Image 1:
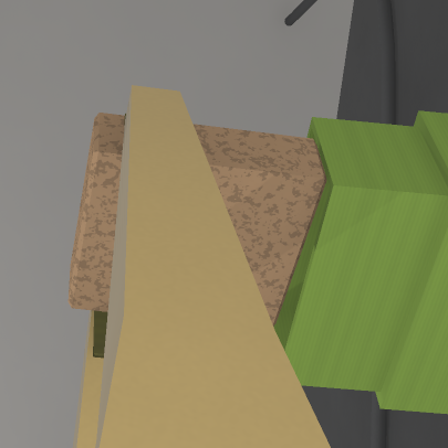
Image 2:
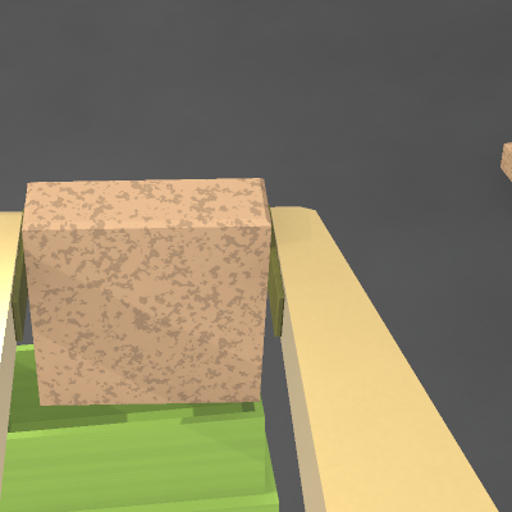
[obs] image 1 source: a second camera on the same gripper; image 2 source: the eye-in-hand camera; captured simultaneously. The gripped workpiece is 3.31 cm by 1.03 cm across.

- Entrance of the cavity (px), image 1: (294, 252)
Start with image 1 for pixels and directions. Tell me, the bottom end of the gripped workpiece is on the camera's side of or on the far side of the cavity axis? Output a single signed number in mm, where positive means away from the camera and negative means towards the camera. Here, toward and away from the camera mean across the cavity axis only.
-3.9
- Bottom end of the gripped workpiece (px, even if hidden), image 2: (149, 381)
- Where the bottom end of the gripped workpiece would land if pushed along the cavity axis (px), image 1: (301, 238)
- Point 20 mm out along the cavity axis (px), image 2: (111, 285)
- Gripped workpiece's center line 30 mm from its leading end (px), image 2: (146, 232)
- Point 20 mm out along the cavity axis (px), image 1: (177, 242)
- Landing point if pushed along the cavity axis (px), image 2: (149, 385)
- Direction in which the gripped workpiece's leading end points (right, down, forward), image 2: [0.02, 0.81, 0.58]
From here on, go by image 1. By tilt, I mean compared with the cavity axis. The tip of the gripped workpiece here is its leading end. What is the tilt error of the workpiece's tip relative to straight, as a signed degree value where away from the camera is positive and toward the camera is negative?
+2°
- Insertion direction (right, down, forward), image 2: [0.06, 0.82, 0.57]
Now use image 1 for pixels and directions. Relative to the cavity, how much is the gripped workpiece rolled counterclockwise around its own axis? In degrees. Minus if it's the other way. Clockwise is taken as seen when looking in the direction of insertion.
-3
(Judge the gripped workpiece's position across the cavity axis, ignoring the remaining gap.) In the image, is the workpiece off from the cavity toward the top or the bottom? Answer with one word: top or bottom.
top
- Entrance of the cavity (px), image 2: (121, 380)
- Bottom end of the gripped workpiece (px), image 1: (295, 237)
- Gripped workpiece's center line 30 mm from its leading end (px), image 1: (115, 217)
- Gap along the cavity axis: 1.0 mm
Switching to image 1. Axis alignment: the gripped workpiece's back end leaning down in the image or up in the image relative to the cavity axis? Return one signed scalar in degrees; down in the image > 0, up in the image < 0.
-1
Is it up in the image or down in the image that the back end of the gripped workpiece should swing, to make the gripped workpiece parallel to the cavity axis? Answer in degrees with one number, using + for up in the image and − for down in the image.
-1
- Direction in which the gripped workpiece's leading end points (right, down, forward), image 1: [0.99, 0.12, 0.09]
